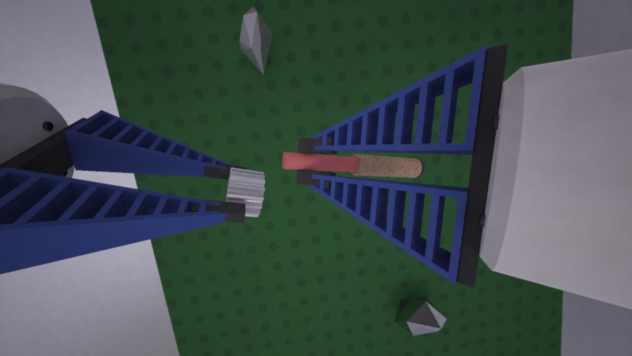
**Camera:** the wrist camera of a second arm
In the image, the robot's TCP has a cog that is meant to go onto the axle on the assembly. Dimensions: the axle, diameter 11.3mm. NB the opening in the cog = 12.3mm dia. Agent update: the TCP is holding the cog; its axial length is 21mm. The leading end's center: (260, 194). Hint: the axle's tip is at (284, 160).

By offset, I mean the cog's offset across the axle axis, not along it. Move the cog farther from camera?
No
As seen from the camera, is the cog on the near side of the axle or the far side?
far
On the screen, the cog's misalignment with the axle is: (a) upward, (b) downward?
(b) downward
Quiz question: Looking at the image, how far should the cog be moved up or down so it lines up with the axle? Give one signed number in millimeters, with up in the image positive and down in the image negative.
+24 mm
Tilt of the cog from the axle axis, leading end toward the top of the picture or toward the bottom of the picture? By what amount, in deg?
down, 7°
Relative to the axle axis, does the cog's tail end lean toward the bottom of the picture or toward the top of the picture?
up
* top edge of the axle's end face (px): (284, 152)
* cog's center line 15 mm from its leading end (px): (237, 192)
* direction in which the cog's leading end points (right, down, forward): [0.91, 0.14, 0.39]
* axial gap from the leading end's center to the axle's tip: 14 mm
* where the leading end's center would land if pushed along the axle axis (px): (279, 194)
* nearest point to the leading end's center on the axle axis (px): (263, 159)
